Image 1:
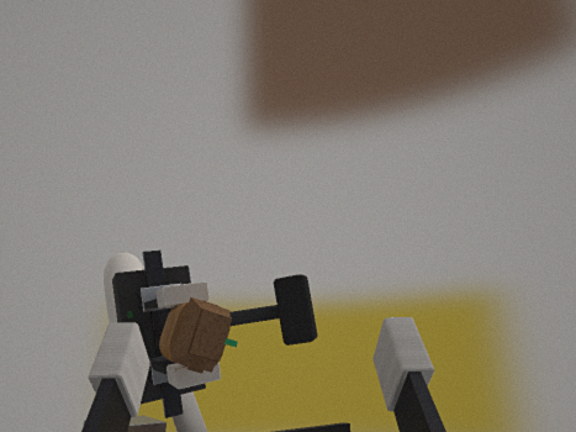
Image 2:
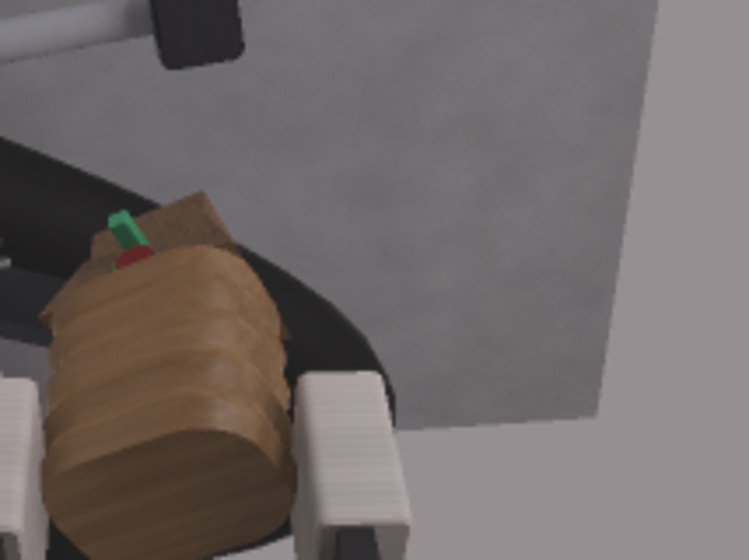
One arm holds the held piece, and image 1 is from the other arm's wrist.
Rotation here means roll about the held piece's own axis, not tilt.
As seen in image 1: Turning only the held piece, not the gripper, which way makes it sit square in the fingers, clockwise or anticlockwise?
Anticlockwise

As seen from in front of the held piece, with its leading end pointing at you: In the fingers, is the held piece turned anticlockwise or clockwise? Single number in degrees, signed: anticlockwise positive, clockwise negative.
-26

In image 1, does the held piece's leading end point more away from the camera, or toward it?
Toward

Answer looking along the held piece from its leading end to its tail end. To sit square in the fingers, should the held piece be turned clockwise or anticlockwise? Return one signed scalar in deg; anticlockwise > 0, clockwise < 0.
+26

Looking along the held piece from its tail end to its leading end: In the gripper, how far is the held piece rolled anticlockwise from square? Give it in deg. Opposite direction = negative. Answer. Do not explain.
+26
